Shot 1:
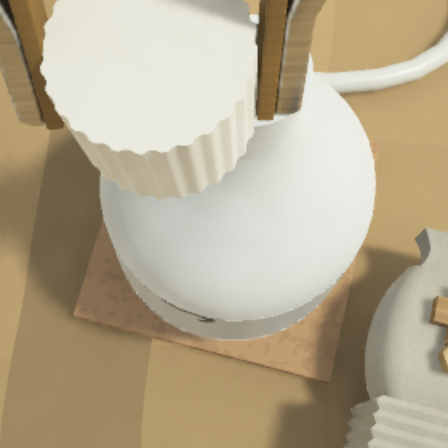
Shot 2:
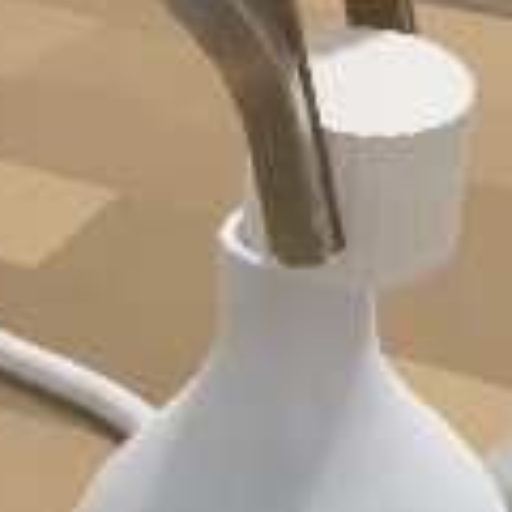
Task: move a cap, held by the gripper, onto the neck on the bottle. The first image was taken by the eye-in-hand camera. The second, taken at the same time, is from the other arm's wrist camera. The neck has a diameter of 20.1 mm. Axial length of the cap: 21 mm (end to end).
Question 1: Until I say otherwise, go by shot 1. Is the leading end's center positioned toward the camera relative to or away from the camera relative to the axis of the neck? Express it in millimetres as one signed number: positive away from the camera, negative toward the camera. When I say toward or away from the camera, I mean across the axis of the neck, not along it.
-12.7
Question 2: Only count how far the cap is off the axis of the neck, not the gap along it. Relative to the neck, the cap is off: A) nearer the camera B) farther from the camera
A
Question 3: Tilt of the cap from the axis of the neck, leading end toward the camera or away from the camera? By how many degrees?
5.3° away
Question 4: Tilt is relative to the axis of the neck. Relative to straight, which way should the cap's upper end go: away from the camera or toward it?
Its upper end should go away from the camera.
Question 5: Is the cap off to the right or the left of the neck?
It's off to the left.
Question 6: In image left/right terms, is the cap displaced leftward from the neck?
Yes
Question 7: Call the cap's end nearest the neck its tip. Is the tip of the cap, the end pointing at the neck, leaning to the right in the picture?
Yes
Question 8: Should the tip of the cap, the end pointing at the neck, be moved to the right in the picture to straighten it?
No
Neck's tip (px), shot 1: (250, 67)
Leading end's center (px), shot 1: (166, 113)
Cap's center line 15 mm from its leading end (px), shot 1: (153, 68)
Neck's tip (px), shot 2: (299, 230)
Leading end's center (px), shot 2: (350, 228)
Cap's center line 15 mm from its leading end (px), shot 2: (361, 120)
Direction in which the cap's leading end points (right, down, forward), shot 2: [-0.12, 0.92, 0.37]
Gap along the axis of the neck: 9.0 mm
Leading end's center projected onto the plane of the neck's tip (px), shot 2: (347, 295)
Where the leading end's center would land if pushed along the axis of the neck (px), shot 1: (168, 139)
